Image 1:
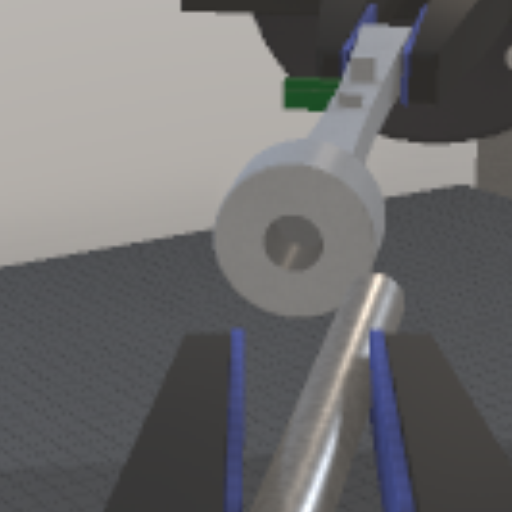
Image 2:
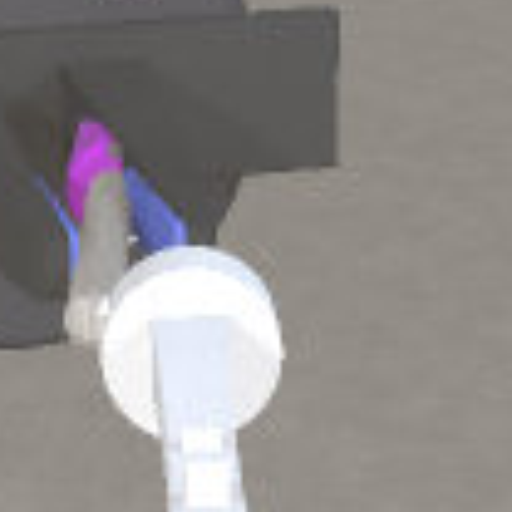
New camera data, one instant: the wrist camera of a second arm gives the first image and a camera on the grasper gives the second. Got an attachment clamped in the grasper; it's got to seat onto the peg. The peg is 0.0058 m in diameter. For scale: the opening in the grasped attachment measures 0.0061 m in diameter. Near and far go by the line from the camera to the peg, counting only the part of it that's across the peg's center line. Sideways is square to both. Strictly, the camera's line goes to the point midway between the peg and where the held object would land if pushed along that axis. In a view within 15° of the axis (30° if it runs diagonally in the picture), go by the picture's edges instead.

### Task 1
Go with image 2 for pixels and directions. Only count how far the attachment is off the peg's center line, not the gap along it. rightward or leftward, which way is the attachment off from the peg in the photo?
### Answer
rightward

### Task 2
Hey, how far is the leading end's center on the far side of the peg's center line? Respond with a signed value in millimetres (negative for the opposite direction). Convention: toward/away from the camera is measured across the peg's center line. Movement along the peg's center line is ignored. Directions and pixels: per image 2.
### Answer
-2.5

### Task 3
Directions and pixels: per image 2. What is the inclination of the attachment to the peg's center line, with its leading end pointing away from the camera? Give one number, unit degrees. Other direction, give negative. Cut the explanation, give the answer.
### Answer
0
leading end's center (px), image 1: (293, 243)
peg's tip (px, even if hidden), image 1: (376, 296)
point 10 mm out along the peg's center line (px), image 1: (391, 259)
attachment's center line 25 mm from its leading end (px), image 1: (330, 166)
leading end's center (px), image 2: (189, 330)
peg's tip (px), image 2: (92, 325)
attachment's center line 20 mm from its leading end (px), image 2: (195, 398)
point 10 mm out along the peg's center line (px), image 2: (88, 355)
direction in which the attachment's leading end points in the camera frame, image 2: [0.04, -0.42, 0.91]
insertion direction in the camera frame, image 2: [0.06, -0.42, 0.90]
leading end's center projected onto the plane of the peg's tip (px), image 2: (188, 306)
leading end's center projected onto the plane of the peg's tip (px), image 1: (277, 272)

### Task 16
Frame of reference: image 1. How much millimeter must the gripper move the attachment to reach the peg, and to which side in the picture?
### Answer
9.6 mm to the right

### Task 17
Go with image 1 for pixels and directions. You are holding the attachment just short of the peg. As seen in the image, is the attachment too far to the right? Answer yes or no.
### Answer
No
